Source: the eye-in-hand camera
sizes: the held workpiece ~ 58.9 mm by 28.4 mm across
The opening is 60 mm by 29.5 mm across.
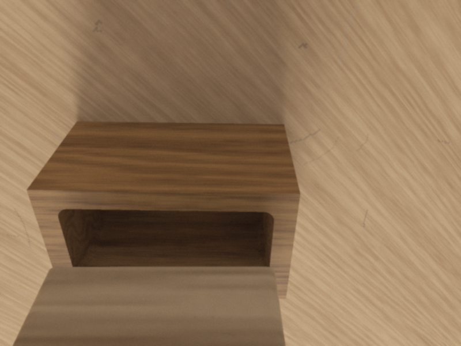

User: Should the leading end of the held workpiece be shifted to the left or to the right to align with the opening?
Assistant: left
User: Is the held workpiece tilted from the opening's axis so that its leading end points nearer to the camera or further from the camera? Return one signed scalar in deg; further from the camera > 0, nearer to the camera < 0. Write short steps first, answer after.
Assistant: If it were straight, the held workpiece would be seen about 52° from end-on
It's seen about 52° from end-on
Its tail end leans 52 - 52 = 0°
=> 0
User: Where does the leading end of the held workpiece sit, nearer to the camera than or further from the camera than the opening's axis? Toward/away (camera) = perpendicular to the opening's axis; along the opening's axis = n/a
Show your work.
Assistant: Leading end at [165, 302], opening at [169, 249]
Gap along the axis ≈ 13.2 mm
Pushed straight in, it lands at [171, 267]
Its miss has a component of 17.0 px further from the camera
Scale that way ≈ 2.38 px/mm
Offset = 17.0 / 2.38 = 7.1 mm
=> further
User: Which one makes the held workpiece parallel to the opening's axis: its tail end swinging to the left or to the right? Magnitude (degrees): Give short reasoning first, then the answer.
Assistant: Leading end at [165, 302]
10 mm back along its center line: [161, 334]
If it were straight, that would be at [160, 334]
The difference has a component of 0.8 px to the right
At about 3.93 px/mm, that's 0.8 / 3.93 = 0.2 mm
Its tail end leans asin(0.2 / 10) = 1° that way, so its leading end points to the left
=> 1 degree left
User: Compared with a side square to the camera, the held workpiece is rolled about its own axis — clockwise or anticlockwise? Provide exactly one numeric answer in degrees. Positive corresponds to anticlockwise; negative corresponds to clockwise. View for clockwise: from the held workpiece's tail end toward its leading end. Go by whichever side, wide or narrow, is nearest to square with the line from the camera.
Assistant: 10
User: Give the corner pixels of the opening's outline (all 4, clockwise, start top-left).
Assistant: [55, 208], [275, 212], [267, 285], [77, 282]
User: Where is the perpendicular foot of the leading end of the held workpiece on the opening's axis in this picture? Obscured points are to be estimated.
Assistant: [162, 284]
